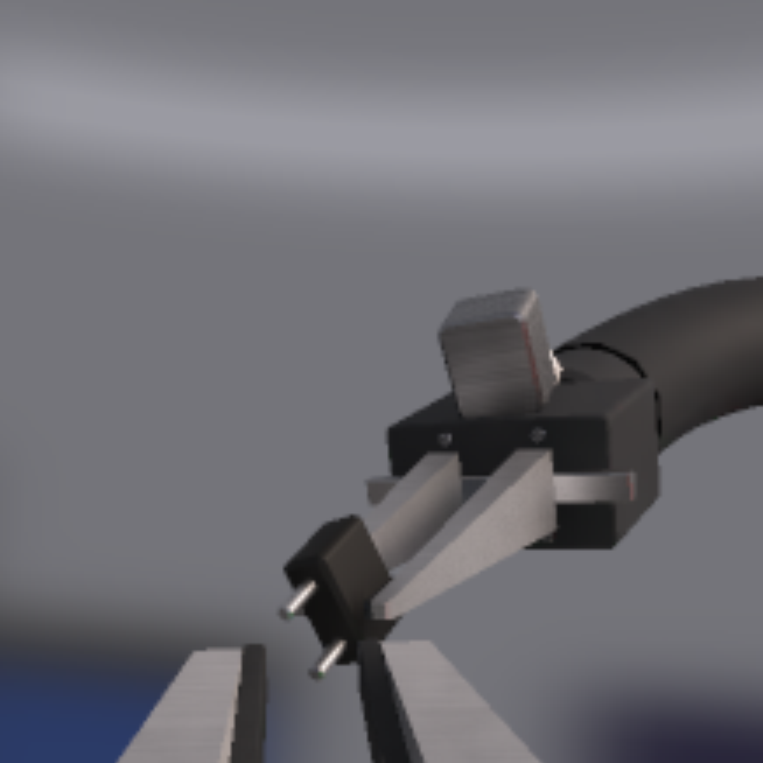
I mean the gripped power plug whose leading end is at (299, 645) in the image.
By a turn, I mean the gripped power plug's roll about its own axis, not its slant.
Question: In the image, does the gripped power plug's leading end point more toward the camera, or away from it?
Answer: toward
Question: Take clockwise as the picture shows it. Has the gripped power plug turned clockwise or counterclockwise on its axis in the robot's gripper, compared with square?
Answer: counterclockwise
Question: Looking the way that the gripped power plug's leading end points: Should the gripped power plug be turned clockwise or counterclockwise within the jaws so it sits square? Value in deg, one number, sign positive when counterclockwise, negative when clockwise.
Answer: 14.8
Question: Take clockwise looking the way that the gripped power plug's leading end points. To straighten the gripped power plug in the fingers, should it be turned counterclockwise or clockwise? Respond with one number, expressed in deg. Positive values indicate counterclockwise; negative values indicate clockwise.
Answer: 14.8
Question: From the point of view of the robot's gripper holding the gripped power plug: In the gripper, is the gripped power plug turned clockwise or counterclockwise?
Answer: clockwise
